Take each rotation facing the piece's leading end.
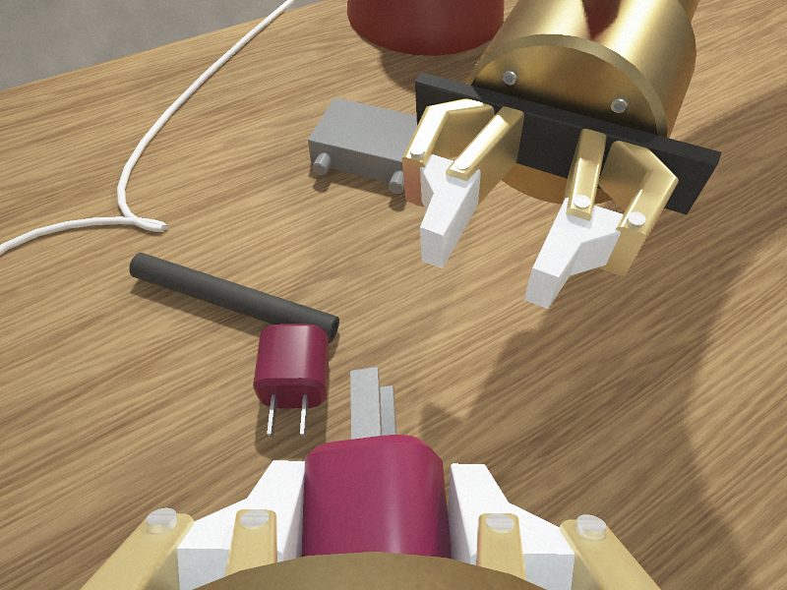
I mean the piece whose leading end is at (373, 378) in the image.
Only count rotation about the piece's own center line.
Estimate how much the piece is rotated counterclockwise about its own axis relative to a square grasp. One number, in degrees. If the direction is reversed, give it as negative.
-17
